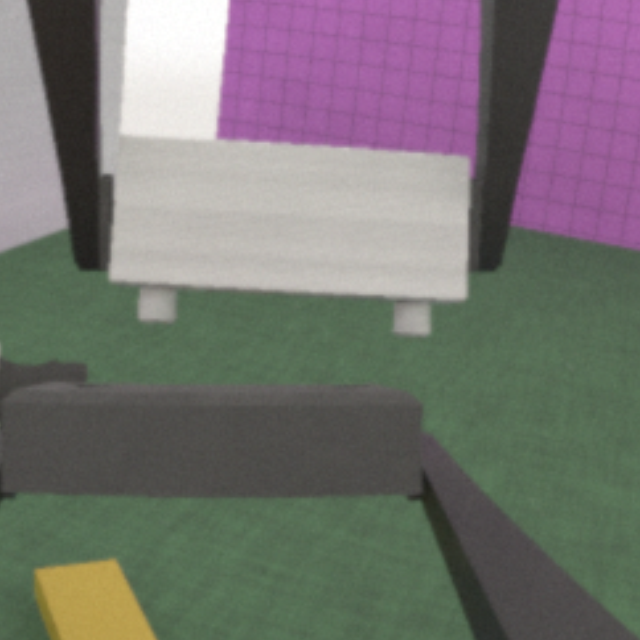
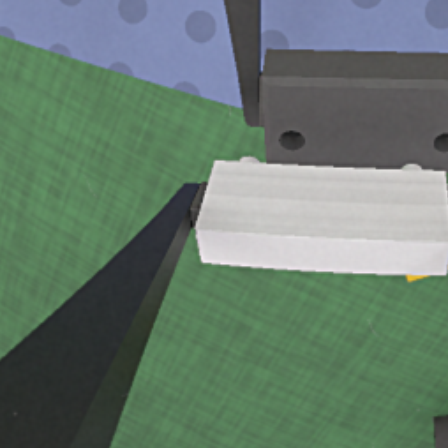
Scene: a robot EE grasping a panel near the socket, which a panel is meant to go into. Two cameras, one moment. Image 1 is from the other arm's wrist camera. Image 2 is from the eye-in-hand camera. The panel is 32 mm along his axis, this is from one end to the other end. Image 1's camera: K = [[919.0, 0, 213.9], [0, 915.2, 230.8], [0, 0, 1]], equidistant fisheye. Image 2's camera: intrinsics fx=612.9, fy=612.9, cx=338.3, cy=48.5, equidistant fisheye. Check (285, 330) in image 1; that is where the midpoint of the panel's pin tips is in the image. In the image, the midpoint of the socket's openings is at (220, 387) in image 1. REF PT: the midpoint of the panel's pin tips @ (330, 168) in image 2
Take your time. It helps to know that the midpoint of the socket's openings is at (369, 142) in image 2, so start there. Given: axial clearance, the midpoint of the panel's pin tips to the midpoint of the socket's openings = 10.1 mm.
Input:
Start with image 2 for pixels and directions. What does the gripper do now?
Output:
Swing the panel's back end 3° to the right, pivoting on its leading end. Shift the panel 11 mm to the right. Then push it straight in.
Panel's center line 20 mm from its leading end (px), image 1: (291, 217)
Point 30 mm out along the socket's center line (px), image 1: (220, 216)
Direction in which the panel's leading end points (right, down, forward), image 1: [-0.06, 0.99, -0.11]
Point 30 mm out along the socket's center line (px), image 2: (375, 218)
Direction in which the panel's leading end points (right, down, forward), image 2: [0.04, -0.51, 0.86]
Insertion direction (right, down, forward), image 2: [-0.01, -0.53, 0.85]
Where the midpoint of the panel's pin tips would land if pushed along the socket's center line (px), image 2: (330, 144)
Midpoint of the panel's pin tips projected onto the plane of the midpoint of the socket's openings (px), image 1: (285, 387)

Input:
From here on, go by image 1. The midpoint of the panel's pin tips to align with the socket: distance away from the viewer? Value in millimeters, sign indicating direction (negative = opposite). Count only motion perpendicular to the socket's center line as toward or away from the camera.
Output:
-2

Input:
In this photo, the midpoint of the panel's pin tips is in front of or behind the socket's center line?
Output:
Behind
